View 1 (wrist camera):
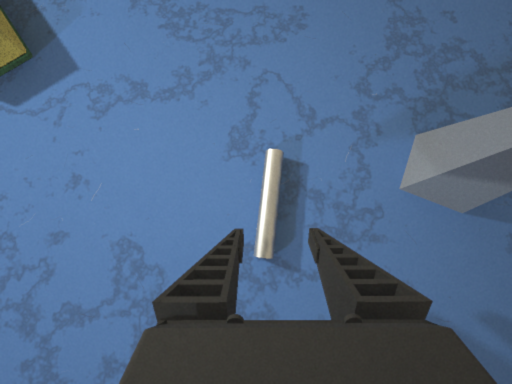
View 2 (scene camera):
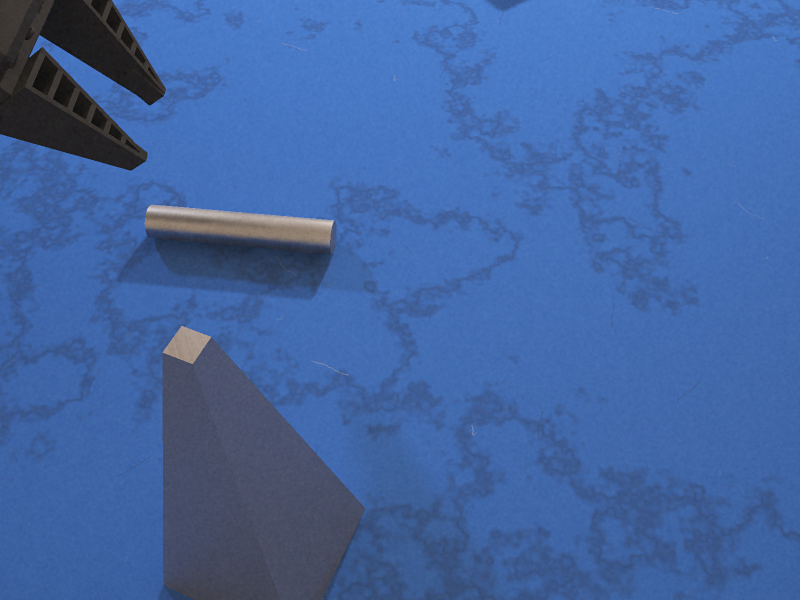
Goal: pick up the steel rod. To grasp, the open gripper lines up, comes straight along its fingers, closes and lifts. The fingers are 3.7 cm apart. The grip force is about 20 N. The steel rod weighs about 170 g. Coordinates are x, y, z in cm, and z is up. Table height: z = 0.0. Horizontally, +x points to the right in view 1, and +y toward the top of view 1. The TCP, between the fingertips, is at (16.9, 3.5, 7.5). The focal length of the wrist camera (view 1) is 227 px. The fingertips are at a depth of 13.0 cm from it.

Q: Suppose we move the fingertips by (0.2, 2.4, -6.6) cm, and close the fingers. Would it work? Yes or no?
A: Yes

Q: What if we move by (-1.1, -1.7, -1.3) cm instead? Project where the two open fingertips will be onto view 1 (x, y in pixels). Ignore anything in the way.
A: (226, 263) and (286, 263)

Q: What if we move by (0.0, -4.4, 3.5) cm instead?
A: (236, 350) and (332, 350)

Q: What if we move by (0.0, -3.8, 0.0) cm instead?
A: (243, 307) and (311, 307)

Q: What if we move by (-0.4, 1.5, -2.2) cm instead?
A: (240, 213) and (294, 213)

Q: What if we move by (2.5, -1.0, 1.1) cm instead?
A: (290, 254) and (362, 254)

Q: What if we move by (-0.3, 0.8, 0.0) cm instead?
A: (238, 220) and (302, 220)

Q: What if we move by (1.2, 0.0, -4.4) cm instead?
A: (263, 236) and (312, 235)
